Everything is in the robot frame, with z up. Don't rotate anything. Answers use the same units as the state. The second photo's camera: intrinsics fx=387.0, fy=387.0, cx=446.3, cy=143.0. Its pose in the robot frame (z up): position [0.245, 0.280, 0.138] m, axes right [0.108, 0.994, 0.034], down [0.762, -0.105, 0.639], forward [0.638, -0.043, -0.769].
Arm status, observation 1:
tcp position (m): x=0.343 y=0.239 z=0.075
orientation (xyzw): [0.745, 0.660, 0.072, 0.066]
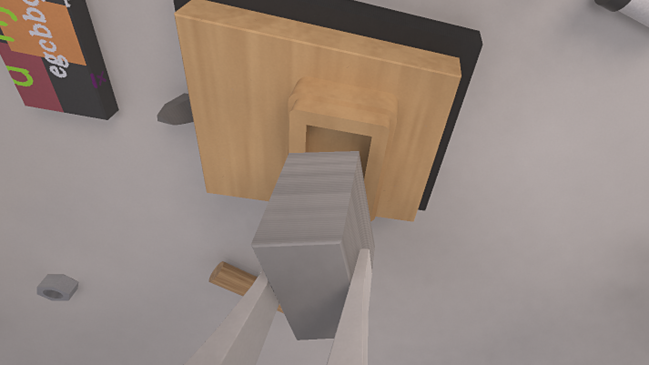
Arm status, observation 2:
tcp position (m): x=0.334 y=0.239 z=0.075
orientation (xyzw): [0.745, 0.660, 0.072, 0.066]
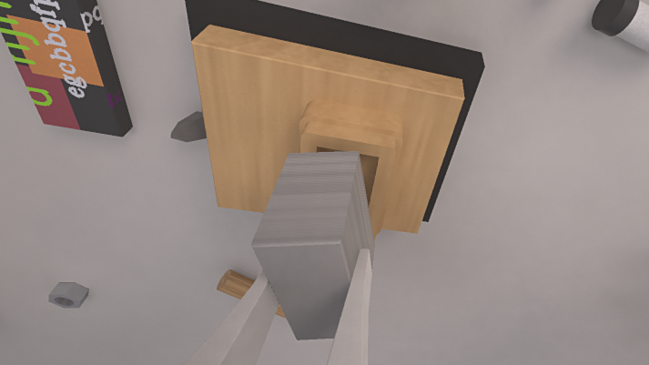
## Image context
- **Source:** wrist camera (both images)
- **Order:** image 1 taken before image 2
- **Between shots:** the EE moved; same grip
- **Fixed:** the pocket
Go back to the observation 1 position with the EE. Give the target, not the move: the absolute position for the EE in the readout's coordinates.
x=0.343 y=0.239 z=0.075
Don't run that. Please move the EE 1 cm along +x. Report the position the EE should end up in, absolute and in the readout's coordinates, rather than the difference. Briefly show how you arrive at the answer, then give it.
Now at x=0.334 y=0.239 z=0.075
Move by x=0.010 y=0.000 z=0.000
x: 0.334 + 0.010 = 0.344
y: 0.239 + 0.000 = 0.239
z: 0.075 + 0.000 = 0.075
=> x=0.344 y=0.239 z=0.075
